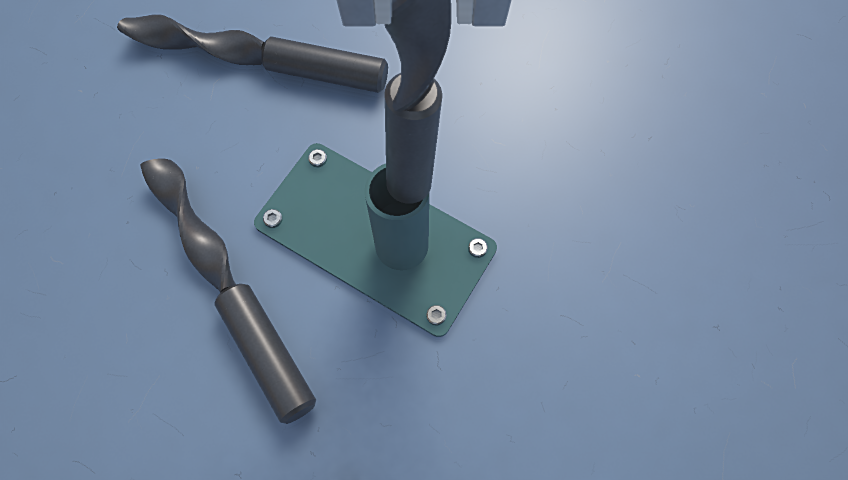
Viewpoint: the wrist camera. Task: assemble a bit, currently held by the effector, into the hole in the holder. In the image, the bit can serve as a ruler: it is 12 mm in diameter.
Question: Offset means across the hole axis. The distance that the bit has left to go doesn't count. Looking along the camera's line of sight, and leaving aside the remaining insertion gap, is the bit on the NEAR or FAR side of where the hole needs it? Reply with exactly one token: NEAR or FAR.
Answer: FAR

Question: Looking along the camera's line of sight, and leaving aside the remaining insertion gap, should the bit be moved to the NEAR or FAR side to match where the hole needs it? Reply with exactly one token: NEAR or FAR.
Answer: NEAR

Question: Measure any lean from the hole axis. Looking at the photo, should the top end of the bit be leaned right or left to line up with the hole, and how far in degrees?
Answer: Left, 3°

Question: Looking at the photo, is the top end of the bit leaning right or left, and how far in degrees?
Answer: Right, 3°
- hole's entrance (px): [397, 190]
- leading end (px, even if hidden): [408, 184]
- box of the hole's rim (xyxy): [369, 165, 424, 215]
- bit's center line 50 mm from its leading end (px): [414, 73]
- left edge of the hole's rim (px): [369, 192]
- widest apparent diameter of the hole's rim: 56 px
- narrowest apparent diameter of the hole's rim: 50 px
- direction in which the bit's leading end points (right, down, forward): [-0.04, 0.36, 0.93]
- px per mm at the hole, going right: 3.7
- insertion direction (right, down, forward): [0.00, 0.36, 0.93]

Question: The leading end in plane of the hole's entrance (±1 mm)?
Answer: yes
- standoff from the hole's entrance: 0 mm
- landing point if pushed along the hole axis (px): [408, 185]
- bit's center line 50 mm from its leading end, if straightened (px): [403, 74]
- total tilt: 3°
